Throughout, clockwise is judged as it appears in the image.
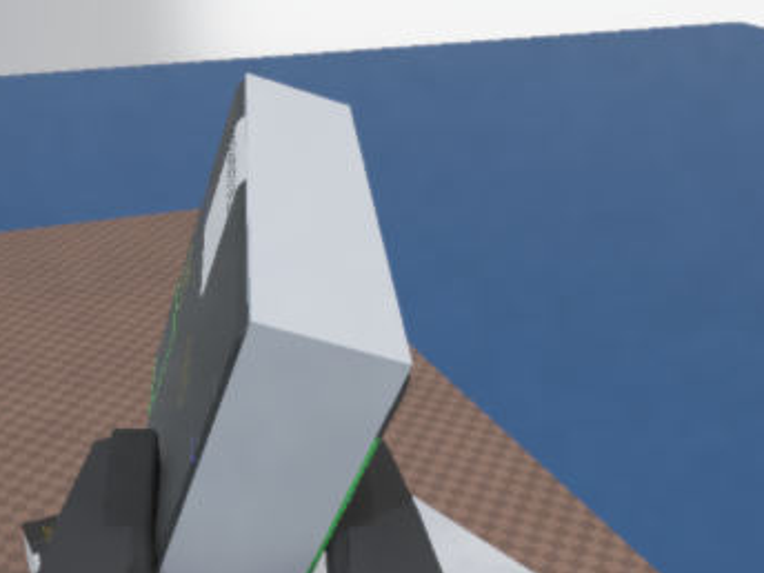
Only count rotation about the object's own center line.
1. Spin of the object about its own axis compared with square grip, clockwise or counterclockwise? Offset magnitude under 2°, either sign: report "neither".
clockwise

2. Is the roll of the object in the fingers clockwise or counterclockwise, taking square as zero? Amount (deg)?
clockwise, 17.3°
